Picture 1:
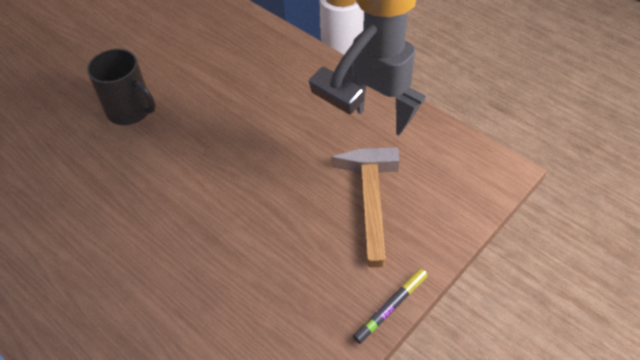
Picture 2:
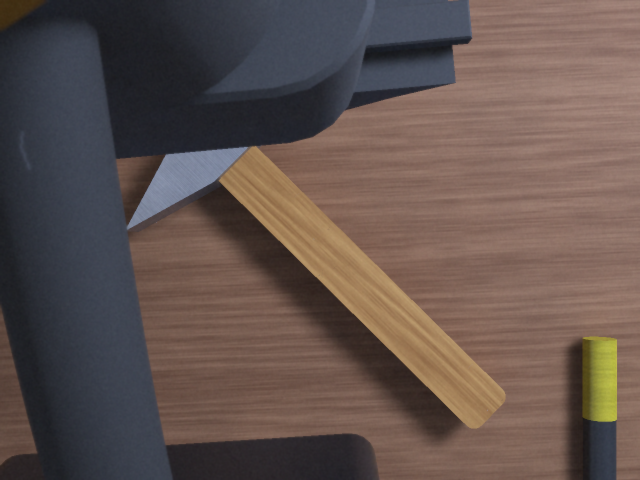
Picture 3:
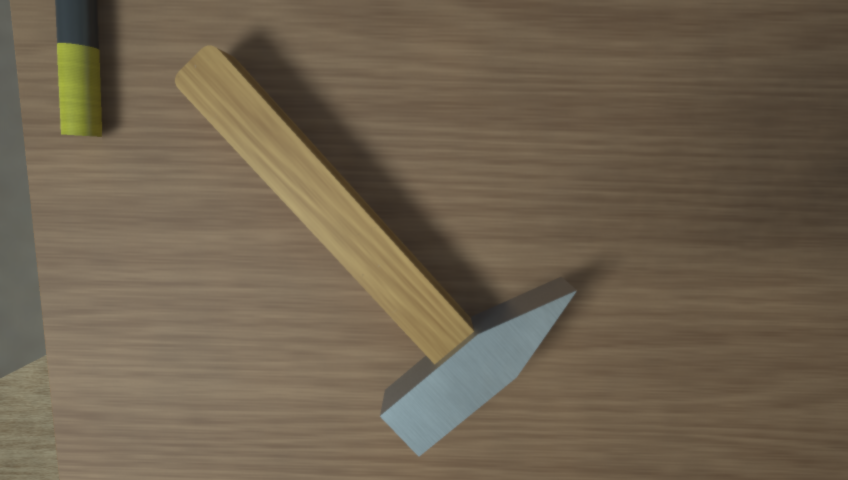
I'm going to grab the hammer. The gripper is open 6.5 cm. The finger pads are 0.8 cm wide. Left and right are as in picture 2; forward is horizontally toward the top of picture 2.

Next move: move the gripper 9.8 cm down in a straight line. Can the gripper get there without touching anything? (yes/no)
no
